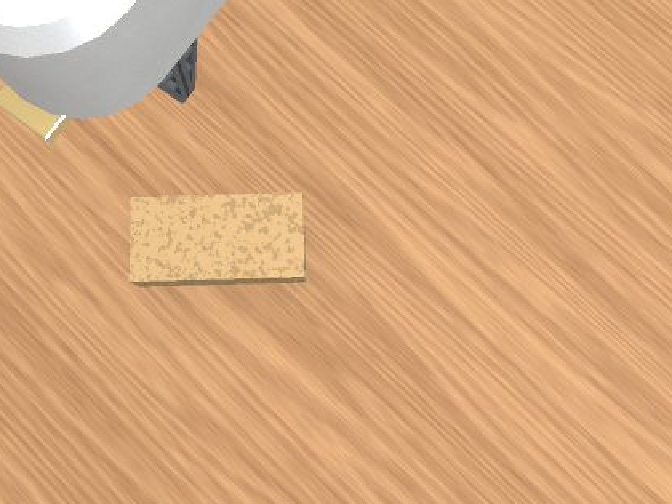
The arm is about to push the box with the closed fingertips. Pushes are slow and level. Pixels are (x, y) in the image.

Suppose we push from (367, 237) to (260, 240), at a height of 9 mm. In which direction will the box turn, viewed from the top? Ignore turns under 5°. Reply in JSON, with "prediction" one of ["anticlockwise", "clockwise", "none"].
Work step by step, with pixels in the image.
In the image, it goes mostly left.
The center of mass is at (219, 240).
The push's line passes through the center of mass.
Pushing left, through the center of mass, slides it with almost no turn.
Answer: {"prediction": "none"}
